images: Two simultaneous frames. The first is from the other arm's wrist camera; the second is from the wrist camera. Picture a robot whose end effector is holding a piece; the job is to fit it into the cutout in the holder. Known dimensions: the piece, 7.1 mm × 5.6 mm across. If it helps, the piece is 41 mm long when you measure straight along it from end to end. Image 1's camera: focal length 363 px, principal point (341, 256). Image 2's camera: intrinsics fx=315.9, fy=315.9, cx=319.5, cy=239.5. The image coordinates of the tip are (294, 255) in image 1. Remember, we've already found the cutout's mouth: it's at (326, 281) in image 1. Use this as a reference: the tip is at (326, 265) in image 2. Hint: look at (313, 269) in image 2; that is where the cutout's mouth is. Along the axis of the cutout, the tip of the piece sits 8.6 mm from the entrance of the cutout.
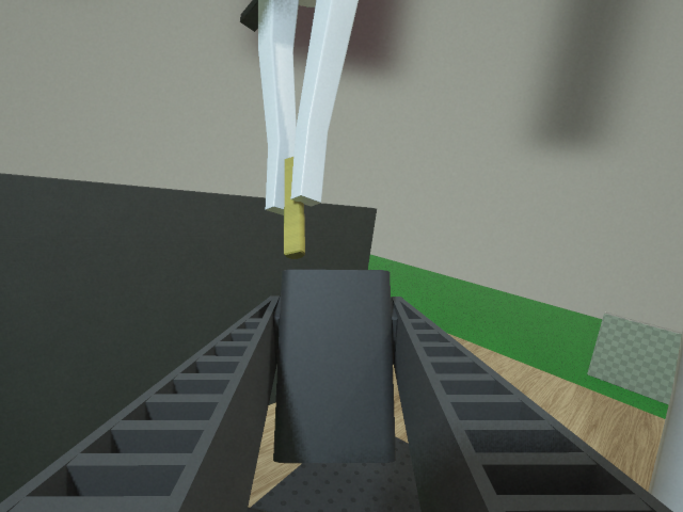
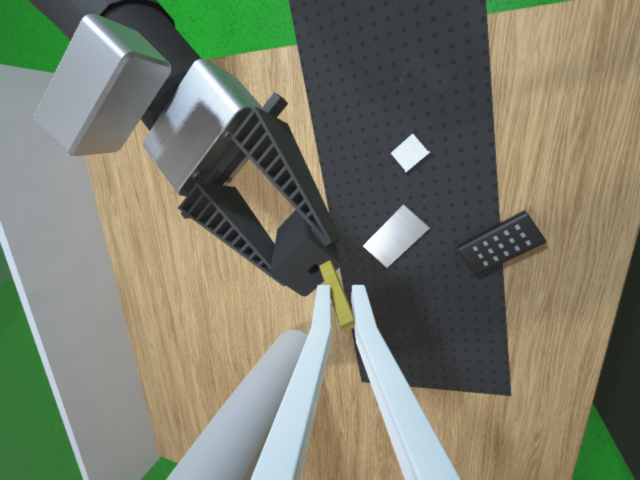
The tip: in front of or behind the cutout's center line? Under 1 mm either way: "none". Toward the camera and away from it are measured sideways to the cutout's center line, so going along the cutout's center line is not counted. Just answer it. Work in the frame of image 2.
in front
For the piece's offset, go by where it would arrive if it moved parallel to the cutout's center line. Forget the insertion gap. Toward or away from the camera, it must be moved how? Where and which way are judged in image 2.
Away from the camera
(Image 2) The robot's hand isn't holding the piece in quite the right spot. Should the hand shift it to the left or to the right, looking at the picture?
It should shift it to the left.
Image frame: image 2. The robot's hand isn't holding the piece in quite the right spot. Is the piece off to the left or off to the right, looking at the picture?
It's off to the right.
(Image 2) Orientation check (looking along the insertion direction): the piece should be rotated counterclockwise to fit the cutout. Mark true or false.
True
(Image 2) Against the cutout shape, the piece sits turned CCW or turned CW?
CW
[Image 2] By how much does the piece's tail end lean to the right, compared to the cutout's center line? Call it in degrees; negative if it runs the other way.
10
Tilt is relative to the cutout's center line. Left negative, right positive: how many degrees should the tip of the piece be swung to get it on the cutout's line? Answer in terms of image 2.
10°
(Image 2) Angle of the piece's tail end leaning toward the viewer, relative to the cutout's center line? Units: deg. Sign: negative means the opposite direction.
-5
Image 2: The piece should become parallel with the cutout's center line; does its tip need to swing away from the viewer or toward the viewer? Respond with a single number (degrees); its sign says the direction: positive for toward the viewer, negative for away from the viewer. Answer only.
-5
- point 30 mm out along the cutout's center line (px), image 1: (327, 197)
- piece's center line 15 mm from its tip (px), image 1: (294, 217)
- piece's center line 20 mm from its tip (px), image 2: (335, 291)
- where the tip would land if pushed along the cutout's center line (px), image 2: (325, 256)
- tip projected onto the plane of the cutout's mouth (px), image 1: (293, 280)
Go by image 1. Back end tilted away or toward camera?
away
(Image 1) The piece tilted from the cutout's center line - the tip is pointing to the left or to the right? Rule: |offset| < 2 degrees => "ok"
right
